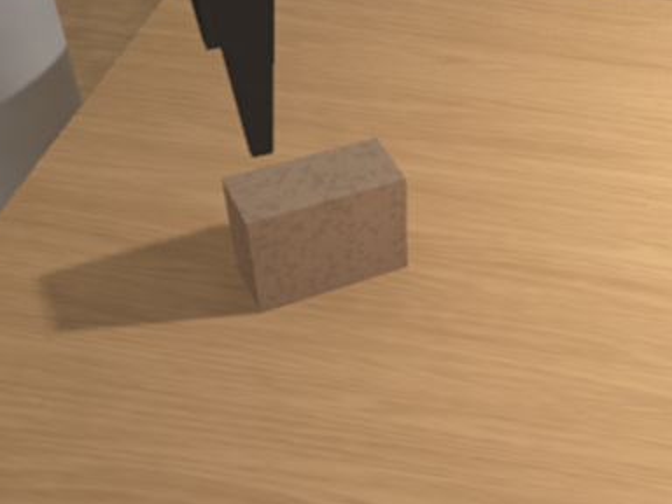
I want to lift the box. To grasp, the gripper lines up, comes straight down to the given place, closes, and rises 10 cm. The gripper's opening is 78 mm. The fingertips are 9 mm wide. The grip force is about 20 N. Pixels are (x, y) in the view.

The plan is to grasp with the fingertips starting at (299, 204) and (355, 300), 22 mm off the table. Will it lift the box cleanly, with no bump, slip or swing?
Yes.
